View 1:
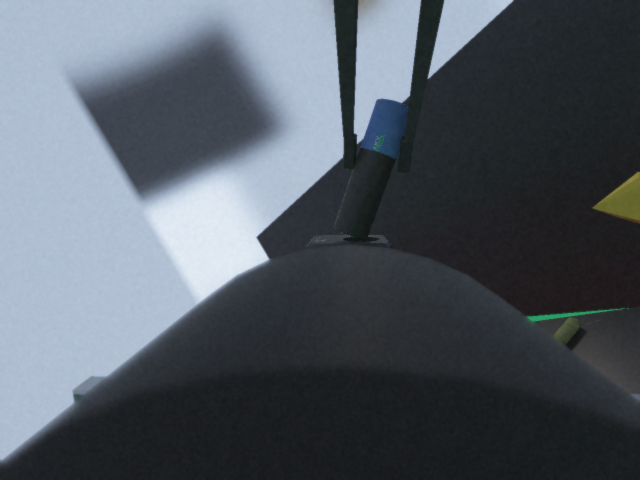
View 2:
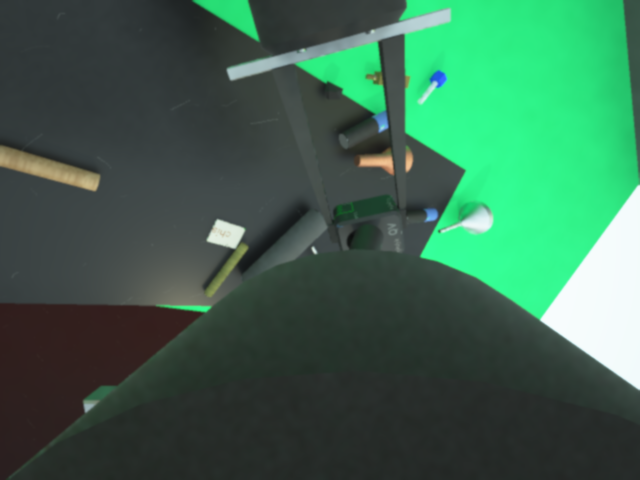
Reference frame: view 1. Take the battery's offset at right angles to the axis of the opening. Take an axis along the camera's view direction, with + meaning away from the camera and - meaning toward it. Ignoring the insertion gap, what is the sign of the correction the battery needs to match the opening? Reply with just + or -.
+

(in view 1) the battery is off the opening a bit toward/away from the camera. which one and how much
toward, 5.1 mm

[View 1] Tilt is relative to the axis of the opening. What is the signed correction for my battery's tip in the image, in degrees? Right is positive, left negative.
19°

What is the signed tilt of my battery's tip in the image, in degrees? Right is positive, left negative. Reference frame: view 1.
-19°

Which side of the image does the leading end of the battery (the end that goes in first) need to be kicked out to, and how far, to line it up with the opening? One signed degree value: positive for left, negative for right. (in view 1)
-19°

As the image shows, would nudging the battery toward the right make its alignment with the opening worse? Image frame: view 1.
No

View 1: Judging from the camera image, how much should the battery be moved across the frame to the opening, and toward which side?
5.7 mm toward the right
